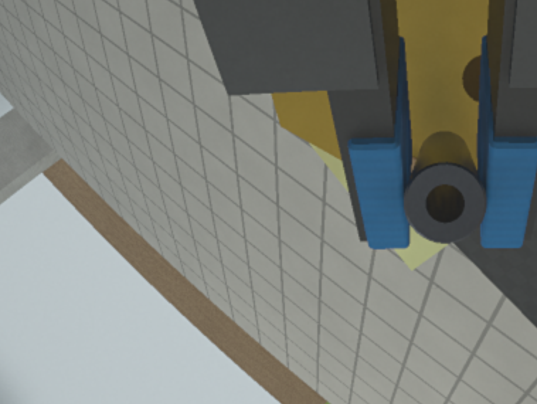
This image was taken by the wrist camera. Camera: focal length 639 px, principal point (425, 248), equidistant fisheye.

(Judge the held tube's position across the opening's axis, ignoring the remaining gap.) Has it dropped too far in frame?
Yes

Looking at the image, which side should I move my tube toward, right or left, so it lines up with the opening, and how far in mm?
Right, 9 mm

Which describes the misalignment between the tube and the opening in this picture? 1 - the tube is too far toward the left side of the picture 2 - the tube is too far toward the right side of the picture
1

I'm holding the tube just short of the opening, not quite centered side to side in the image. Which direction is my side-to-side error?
Leftward.
